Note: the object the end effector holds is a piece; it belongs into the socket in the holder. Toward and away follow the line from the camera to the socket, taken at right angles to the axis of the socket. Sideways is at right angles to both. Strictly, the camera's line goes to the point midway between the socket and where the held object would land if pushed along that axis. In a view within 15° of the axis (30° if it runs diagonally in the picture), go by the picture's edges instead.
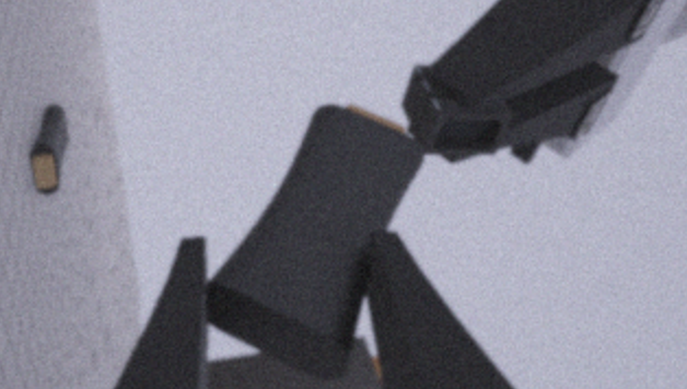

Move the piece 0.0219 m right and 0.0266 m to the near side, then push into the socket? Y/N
No. That move goes the wrong way. Swing the piece's rear end 24.1° right and 20.5° to the far side, pivoting on its tip. Roll it 4.0° counterclockwise, as seen from its rear end. Move the piece 0.0219 m right and 0.0266 m to the far side. Then slide it straight in.
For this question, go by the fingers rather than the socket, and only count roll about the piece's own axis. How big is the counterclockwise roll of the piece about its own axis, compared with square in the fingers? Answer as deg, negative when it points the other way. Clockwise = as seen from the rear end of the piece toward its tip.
-12.9
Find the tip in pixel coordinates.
(372, 127)
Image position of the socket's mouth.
(468, 135)
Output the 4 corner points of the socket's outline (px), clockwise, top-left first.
(443, 119), (504, 120), (491, 150), (431, 149)
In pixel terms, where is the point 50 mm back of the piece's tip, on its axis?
(306, 261)
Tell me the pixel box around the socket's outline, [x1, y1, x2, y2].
[431, 119, 504, 150]
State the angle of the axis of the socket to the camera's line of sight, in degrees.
48.6°
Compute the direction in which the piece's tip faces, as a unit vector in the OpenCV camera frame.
[0.36, -0.51, 0.78]
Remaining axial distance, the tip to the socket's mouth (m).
0.0085 m
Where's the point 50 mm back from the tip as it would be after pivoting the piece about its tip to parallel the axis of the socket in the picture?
(436, 292)
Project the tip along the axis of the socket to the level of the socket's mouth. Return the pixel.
(364, 105)
